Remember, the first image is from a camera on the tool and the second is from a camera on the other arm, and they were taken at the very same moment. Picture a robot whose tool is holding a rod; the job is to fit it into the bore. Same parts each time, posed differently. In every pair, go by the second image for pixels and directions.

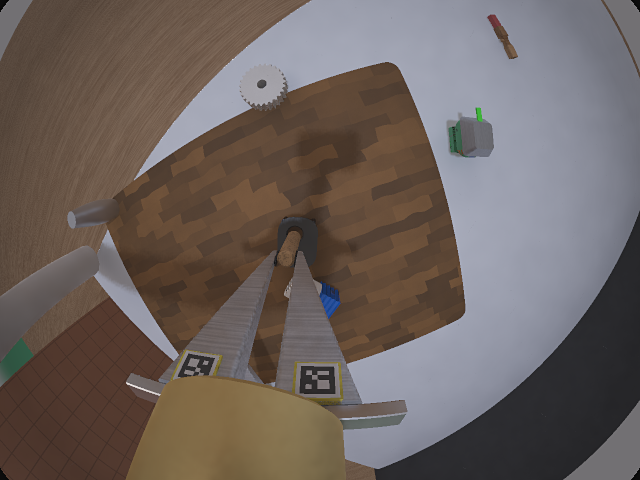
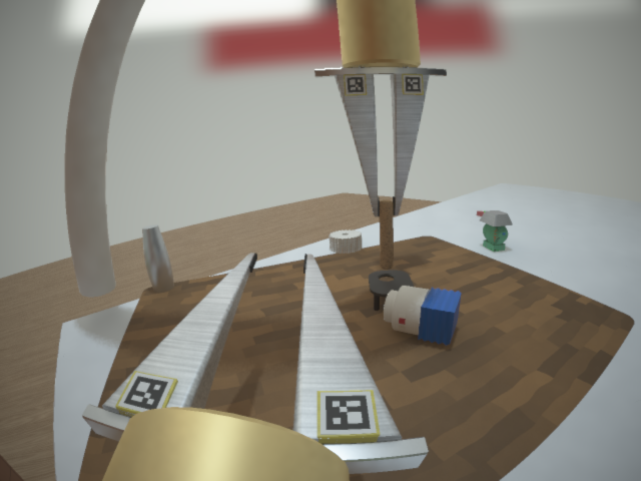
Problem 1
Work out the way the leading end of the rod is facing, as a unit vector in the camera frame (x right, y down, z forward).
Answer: [0.07, 0.96, 0.28]

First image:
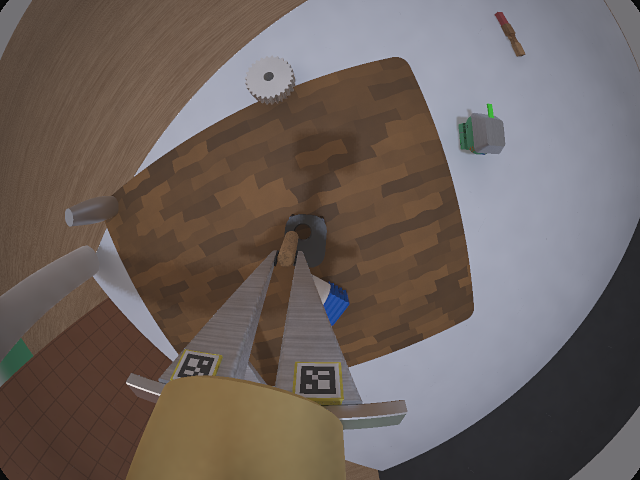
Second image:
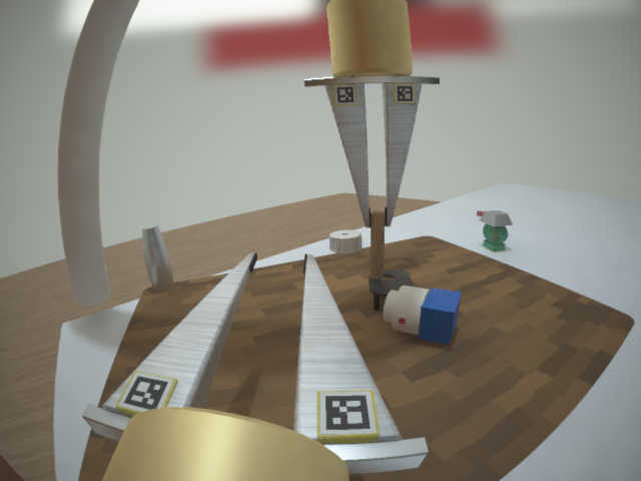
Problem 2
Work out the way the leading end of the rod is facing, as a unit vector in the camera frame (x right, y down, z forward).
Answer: [0.03, 0.96, 0.28]

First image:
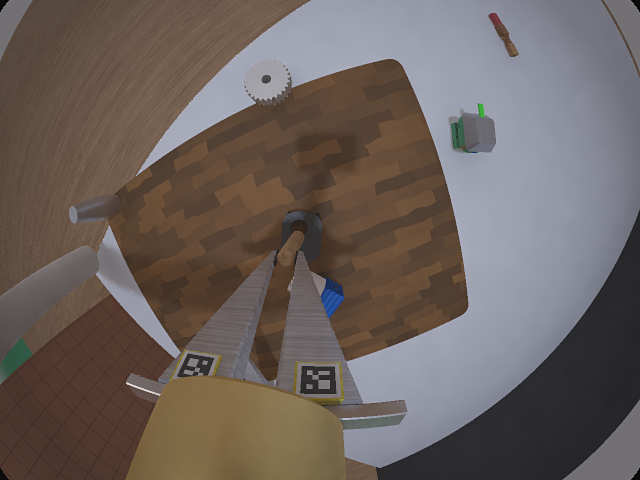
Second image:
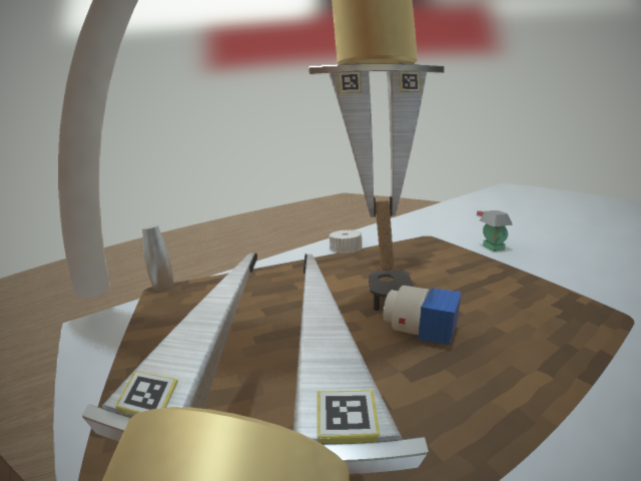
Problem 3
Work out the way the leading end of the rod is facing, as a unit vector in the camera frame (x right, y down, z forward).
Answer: [0.14, 0.95, 0.28]

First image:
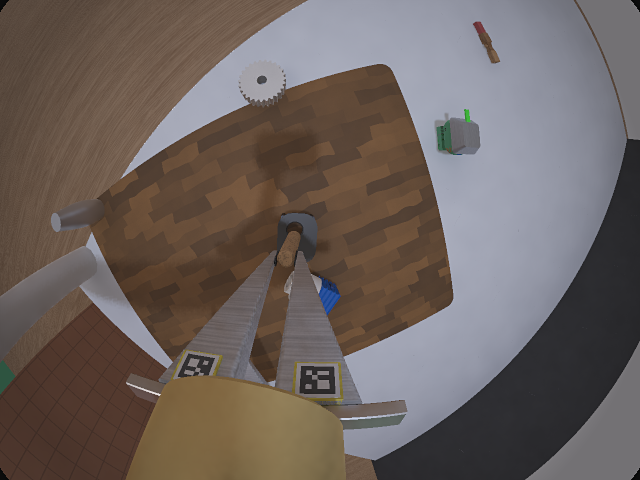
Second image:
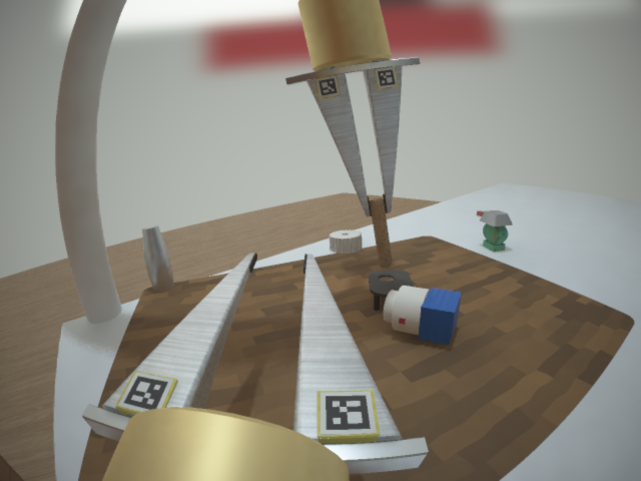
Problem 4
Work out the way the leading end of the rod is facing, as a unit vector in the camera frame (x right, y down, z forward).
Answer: [0.20, 0.94, 0.27]

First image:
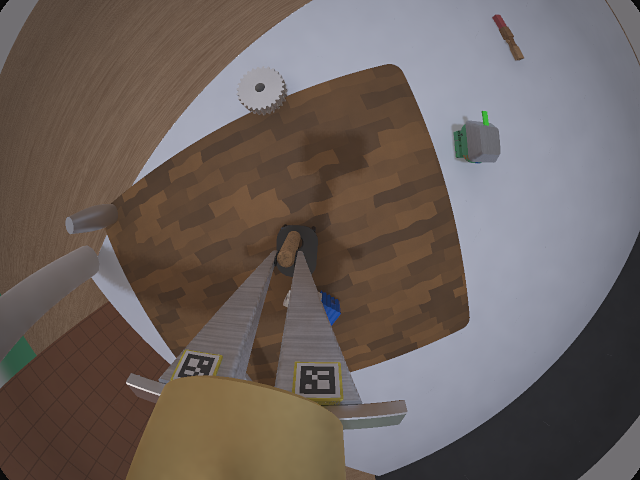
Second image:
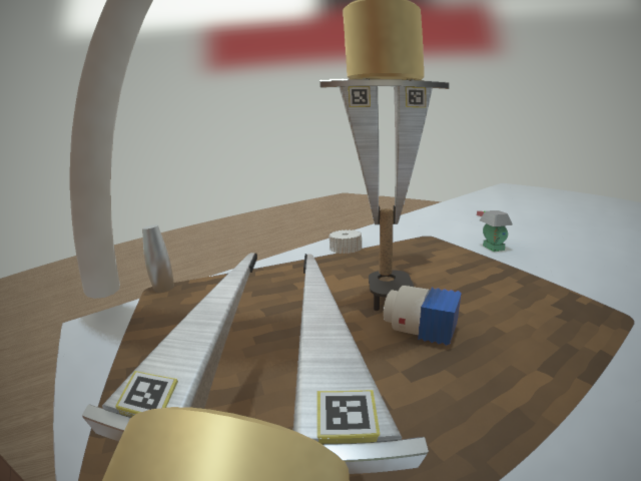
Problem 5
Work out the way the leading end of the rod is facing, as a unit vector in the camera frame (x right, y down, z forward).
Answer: [0.05, 0.95, 0.29]
